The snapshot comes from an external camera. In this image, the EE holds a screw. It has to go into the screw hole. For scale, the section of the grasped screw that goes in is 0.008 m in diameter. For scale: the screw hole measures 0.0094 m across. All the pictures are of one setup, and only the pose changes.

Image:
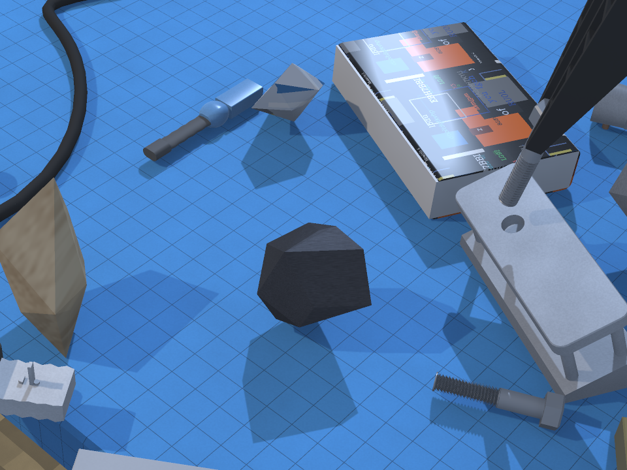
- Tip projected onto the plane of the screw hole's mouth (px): [512, 219]

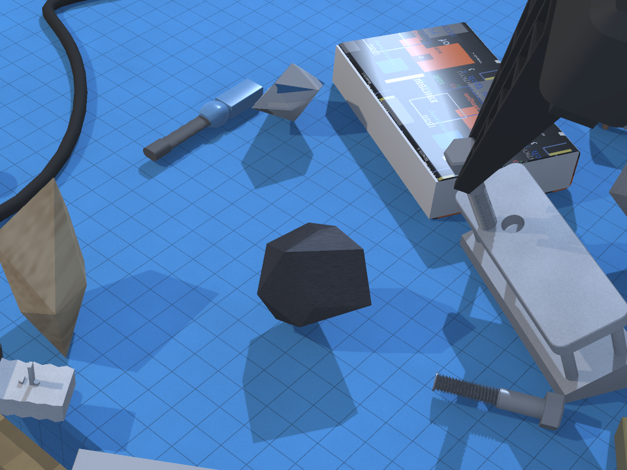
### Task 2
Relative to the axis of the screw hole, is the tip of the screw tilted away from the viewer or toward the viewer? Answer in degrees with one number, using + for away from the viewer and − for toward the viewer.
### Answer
4.2
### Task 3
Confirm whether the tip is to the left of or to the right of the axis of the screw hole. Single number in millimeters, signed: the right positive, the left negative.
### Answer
-9.5
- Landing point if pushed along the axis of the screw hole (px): [487, 224]

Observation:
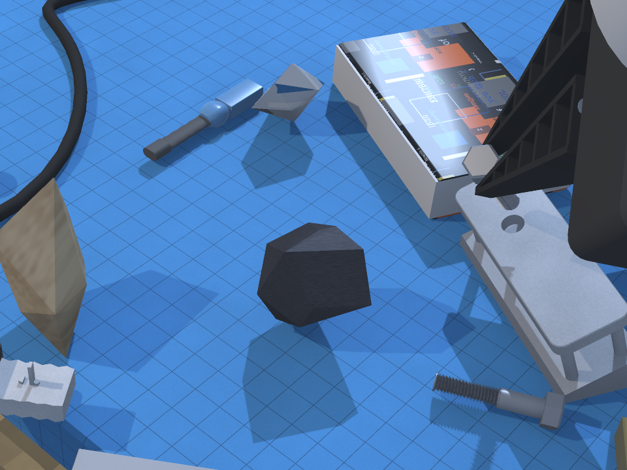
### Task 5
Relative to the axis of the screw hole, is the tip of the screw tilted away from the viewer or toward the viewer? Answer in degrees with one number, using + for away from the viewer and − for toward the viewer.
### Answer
20.5
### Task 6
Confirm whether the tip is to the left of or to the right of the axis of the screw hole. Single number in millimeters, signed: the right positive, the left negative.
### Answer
1.2
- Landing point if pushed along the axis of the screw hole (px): [514, 217]

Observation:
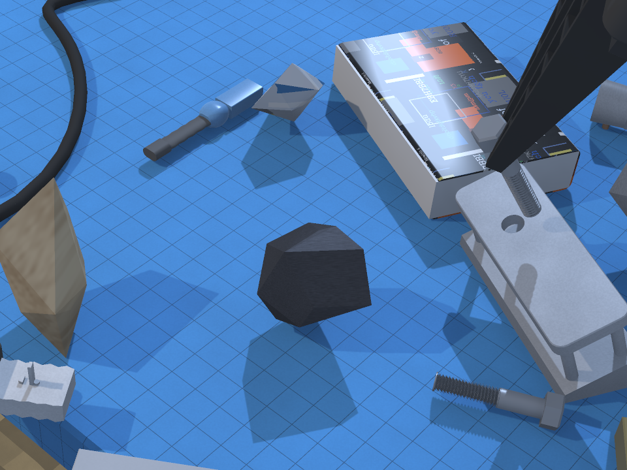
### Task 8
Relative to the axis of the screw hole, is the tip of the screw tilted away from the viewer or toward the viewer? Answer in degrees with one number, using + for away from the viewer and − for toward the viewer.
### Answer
-3.9
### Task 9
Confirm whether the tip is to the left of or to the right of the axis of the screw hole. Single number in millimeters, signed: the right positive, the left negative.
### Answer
8.6
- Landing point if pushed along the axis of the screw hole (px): [535, 225]

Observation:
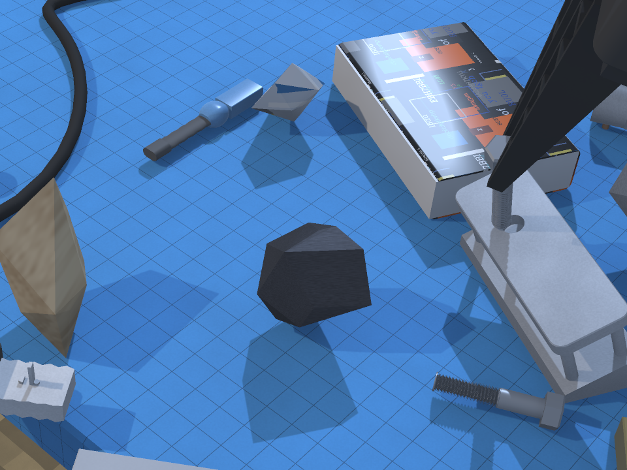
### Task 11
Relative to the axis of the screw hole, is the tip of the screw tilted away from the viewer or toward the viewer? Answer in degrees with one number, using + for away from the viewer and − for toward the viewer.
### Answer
7.3
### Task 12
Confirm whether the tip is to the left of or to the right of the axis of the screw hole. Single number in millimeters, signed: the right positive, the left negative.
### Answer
-4.2
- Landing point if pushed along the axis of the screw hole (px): [501, 223]

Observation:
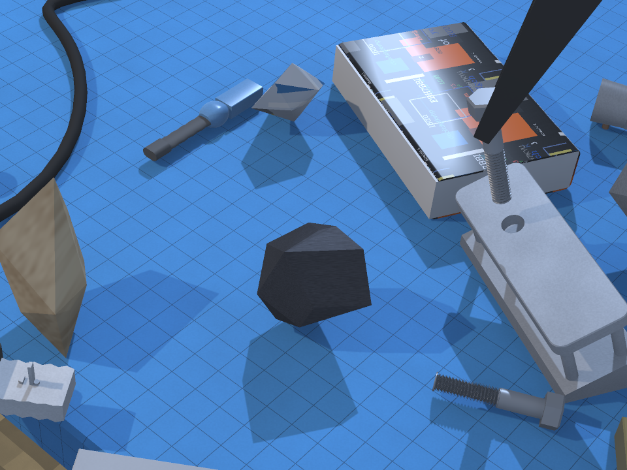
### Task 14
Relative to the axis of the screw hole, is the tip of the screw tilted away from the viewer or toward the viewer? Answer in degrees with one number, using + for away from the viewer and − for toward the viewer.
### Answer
-10.6
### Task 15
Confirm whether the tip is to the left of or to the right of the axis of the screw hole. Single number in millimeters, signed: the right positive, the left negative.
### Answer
-1.6
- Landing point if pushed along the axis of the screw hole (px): [507, 217]

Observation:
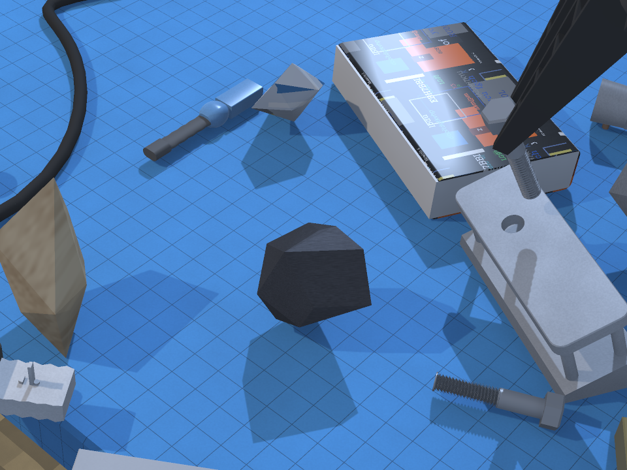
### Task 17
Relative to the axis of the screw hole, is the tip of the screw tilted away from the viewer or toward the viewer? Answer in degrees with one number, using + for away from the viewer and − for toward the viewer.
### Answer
-1.2
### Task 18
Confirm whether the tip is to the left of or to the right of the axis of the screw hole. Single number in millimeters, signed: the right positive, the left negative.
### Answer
10.2
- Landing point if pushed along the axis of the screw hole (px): [535, 208]

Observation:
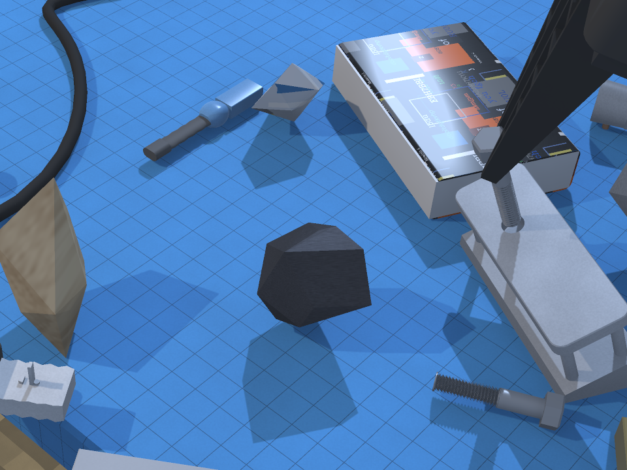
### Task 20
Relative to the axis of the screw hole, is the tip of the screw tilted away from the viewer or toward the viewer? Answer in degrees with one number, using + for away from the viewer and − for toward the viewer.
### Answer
0.0
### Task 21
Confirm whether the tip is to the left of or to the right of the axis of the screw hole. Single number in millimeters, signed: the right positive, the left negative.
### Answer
0.0
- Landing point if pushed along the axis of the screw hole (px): [512, 223]
